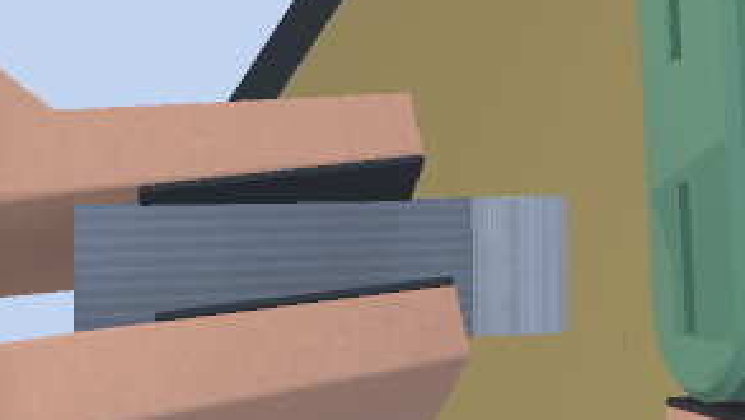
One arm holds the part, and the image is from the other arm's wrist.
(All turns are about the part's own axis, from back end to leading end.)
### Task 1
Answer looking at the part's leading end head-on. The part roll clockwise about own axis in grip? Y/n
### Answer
no
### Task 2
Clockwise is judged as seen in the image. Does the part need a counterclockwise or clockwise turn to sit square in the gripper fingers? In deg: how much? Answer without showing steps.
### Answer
29° counterclockwise
